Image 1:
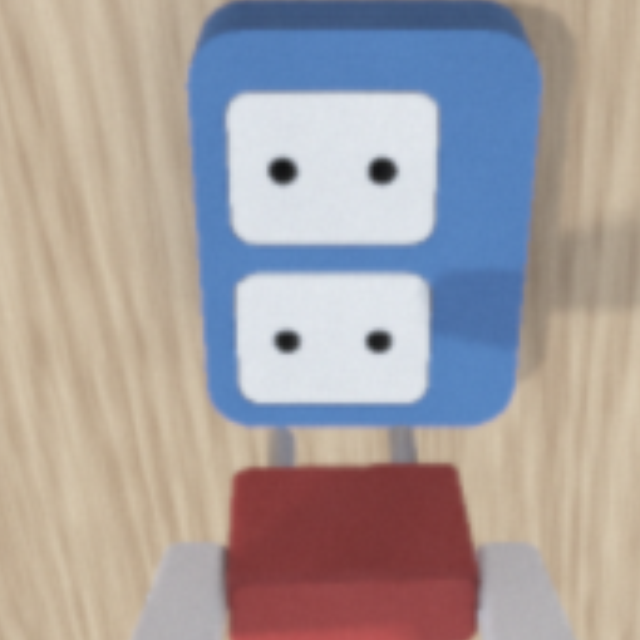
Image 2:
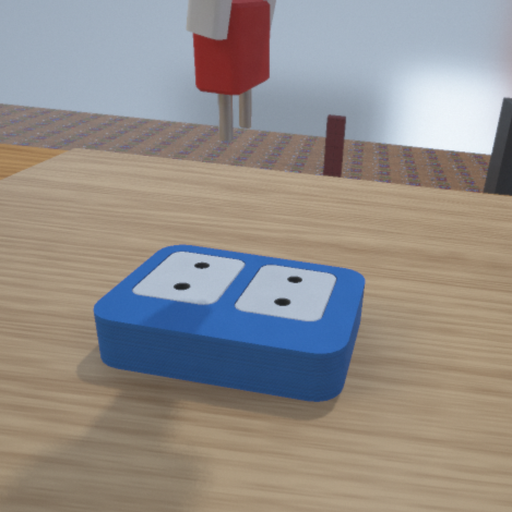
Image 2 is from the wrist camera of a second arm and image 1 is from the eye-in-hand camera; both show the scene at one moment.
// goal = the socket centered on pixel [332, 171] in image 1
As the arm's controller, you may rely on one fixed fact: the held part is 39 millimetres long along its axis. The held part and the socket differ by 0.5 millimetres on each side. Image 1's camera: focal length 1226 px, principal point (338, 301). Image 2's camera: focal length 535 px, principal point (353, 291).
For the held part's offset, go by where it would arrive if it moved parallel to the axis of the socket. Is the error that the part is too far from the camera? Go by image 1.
Yes
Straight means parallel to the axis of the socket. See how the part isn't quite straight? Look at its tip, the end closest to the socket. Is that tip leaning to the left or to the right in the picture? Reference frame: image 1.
Left
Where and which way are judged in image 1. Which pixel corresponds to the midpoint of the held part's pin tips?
(341, 435)
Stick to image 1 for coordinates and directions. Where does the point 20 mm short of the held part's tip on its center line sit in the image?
(347, 518)
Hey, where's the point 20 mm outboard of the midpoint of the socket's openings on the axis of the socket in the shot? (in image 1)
(332, 218)
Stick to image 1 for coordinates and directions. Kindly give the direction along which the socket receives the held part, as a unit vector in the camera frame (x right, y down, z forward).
[0.00, -0.51, 0.86]
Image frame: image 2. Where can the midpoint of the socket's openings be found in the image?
(288, 290)
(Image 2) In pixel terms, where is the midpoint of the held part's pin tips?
(236, 133)
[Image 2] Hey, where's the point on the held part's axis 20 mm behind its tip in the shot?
(235, 69)
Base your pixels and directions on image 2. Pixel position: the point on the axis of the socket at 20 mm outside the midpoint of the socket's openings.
(291, 242)
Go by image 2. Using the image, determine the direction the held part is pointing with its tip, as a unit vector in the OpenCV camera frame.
[-0.09, 0.86, 0.51]
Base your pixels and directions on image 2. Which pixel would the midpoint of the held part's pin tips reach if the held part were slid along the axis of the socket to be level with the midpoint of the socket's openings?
(237, 284)
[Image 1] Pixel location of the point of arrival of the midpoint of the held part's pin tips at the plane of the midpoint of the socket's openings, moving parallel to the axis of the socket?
(340, 261)
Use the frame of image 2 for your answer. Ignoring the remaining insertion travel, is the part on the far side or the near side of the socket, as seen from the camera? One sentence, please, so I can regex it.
It is on the far side.
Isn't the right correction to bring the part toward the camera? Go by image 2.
Yes
